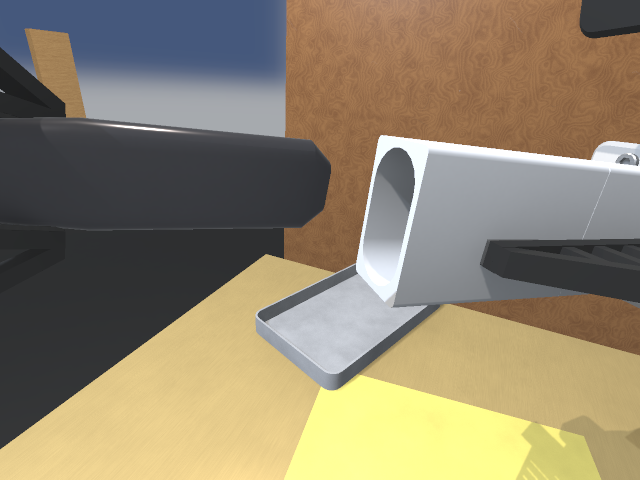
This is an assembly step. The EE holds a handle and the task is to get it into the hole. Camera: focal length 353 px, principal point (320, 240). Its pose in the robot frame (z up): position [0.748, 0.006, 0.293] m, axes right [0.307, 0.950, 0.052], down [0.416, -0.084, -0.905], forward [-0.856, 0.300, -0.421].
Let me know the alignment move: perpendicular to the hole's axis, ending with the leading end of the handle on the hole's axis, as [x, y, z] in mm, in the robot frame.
[15.1, -0.1, -0.7]
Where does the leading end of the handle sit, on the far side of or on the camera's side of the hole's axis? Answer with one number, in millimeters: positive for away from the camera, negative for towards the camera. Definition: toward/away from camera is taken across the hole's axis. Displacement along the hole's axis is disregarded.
14.2
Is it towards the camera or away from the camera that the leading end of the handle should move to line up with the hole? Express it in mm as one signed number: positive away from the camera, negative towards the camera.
-14.2
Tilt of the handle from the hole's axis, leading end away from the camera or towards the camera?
away
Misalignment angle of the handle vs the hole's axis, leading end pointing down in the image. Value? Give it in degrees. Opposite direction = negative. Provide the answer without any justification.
-1
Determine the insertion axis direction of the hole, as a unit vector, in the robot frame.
[0.00, 1.00, -0.10]
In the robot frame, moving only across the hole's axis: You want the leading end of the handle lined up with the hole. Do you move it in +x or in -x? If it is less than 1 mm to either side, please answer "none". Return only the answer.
+x
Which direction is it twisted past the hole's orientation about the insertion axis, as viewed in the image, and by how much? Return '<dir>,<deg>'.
clockwise,7
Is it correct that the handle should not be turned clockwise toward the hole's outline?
Yes
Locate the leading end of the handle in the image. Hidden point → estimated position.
(323, 186)
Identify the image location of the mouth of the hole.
(385, 219)
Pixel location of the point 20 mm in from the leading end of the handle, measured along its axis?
(215, 182)
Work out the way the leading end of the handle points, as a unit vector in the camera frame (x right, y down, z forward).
[0.91, -0.03, 0.41]
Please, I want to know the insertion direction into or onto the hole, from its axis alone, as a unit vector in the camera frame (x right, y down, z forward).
[0.94, 0.01, 0.34]
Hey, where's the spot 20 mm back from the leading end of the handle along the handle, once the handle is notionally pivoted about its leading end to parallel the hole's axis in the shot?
(214, 179)
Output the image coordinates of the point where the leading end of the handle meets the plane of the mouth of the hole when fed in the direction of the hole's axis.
(350, 188)
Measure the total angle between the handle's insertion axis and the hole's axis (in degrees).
4
